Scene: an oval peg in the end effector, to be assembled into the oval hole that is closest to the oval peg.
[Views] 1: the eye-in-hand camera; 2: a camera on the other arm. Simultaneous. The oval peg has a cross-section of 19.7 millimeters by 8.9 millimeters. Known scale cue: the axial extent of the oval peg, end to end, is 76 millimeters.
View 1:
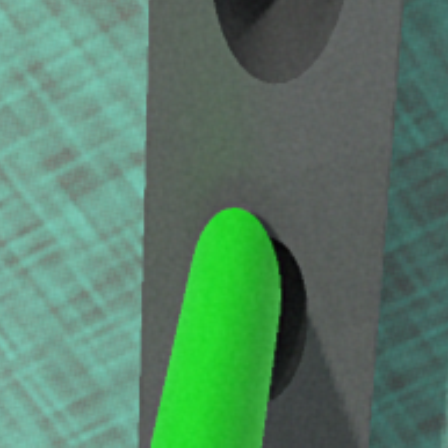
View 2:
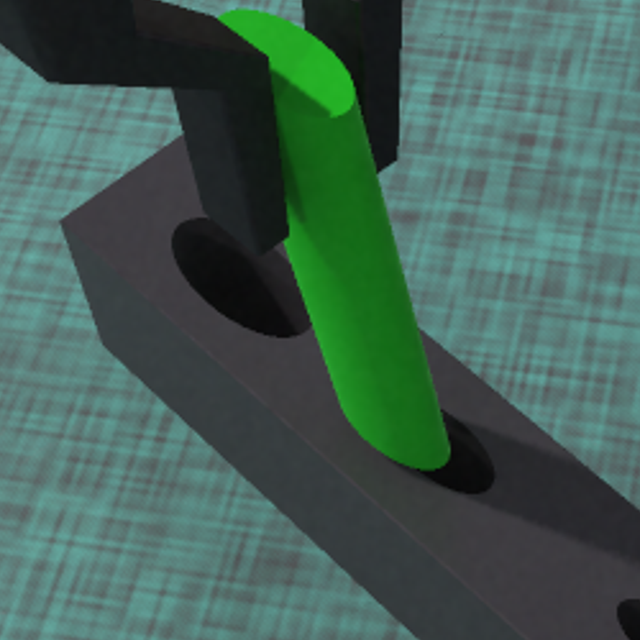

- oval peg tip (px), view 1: [234, 294]
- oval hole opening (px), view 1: [261, 321]
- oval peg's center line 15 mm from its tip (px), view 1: [215, 400]
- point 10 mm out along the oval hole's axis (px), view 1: [260, 389]
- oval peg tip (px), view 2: [393, 421]
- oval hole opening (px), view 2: [437, 444]
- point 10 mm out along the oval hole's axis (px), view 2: [432, 403]
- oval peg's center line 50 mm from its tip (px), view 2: [327, 206]
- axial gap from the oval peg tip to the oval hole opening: 3.1 mm
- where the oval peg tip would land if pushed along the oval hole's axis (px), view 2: [395, 434]
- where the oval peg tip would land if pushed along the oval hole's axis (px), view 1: [235, 275]
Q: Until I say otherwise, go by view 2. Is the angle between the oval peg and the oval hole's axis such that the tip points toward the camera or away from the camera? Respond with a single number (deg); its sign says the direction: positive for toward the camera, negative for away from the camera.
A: -3
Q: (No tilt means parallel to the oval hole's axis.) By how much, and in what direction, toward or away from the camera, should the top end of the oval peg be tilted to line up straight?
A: 3° away from the camera
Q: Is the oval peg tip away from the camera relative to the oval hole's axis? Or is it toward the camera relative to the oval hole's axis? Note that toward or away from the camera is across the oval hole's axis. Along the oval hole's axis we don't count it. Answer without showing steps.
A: away
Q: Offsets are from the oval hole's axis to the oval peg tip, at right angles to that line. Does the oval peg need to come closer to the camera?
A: Yes.
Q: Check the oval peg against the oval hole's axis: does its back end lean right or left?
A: left
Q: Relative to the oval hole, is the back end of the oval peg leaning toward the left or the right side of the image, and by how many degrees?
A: Toward the left side, 4 degrees
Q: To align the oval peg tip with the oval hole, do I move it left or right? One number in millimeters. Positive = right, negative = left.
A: 5.4
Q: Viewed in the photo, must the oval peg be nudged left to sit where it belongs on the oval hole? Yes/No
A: No
